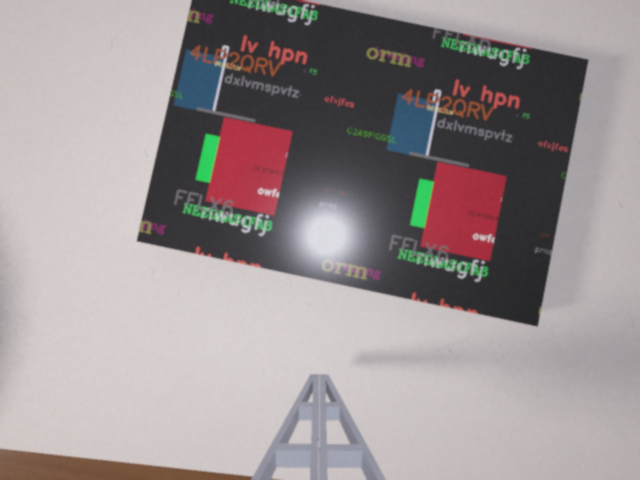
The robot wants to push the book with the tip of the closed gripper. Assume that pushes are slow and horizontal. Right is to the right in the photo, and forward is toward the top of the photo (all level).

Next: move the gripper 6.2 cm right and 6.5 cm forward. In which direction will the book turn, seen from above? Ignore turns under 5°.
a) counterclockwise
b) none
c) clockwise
a

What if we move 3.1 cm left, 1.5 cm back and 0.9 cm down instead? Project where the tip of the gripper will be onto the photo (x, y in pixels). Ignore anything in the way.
[255, 404]

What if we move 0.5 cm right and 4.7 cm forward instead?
[331, 275]
